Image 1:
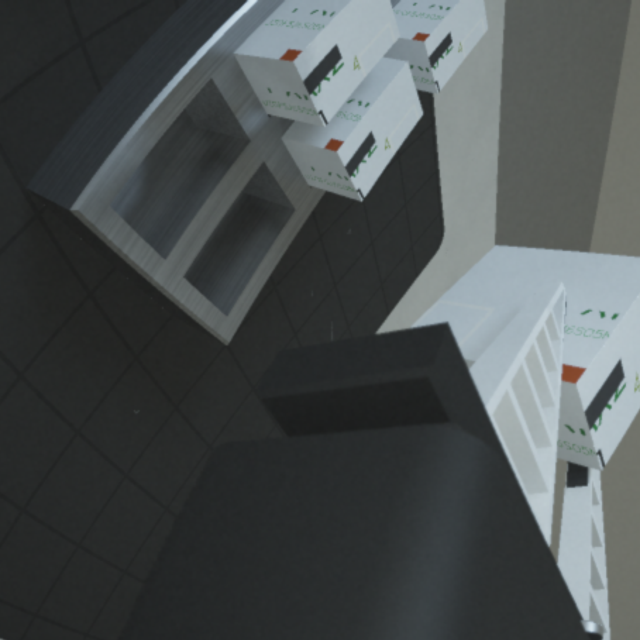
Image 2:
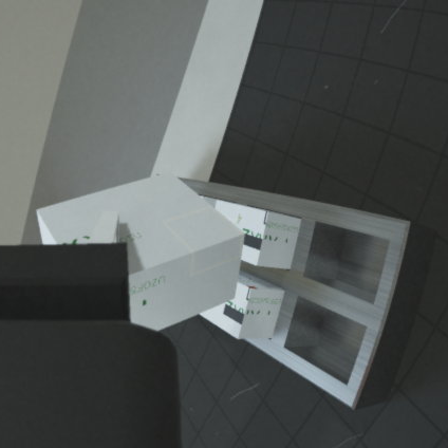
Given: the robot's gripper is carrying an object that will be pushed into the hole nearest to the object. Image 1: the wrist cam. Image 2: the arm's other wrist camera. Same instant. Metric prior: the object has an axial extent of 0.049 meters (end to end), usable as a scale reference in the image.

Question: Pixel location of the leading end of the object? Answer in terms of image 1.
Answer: [465, 329]

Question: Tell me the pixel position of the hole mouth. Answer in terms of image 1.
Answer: [243, 240]

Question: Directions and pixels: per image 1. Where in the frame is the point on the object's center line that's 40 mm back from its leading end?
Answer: [597, 354]

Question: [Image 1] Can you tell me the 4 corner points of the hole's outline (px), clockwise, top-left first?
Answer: [263, 160], [295, 210], [227, 316], [183, 277]

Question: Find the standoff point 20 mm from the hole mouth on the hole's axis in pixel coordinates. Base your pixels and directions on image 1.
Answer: [288, 257]

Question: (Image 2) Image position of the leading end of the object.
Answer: [201, 232]

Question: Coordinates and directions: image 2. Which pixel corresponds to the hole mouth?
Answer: [343, 259]

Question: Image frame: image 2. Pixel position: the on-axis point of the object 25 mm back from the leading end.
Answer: [136, 254]

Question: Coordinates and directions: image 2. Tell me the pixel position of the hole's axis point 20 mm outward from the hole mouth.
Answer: [316, 255]

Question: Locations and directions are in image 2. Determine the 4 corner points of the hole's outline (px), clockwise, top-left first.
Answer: [315, 220], [389, 240], [373, 304], [303, 276]

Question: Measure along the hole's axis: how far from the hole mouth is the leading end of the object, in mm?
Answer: 81 mm

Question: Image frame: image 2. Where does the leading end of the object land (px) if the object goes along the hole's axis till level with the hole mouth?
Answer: [344, 254]

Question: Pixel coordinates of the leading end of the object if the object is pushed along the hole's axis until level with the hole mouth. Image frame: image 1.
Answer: [247, 243]

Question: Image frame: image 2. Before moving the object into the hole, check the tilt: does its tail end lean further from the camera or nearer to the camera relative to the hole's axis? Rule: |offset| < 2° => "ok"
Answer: further

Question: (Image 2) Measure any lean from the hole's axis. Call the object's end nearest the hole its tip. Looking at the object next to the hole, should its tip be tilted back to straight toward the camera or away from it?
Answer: Its tip should be tilted back away from the camera.

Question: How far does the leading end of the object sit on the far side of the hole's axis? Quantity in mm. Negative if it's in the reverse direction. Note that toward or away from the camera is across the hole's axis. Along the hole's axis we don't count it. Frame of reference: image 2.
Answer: 0

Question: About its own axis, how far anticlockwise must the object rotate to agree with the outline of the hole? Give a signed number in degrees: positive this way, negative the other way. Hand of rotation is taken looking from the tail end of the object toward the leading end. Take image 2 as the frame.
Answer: +21

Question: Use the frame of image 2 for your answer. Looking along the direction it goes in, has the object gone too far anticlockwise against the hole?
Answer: No

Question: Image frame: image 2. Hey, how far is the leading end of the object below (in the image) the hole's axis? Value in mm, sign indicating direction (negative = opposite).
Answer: -2

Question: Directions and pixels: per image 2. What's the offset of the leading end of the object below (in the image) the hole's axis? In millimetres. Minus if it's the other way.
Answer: -2

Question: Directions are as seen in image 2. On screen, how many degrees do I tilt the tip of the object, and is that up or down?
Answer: 23°, down

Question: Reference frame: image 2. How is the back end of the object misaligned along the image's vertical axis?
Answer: Tilted down
